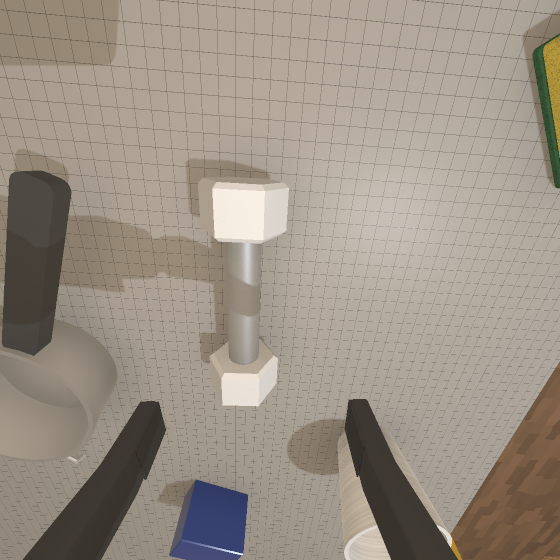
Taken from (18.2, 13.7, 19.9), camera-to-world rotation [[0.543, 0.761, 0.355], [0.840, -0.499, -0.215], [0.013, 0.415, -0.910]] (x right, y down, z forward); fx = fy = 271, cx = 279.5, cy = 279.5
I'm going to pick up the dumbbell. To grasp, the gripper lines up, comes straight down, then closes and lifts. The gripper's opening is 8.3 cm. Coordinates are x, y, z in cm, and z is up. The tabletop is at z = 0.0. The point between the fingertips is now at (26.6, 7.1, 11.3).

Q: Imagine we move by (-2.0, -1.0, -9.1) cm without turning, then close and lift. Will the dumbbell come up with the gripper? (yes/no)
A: yes

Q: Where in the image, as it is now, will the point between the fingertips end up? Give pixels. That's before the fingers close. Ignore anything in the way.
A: (236, 298)

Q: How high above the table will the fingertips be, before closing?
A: 2.2 cm
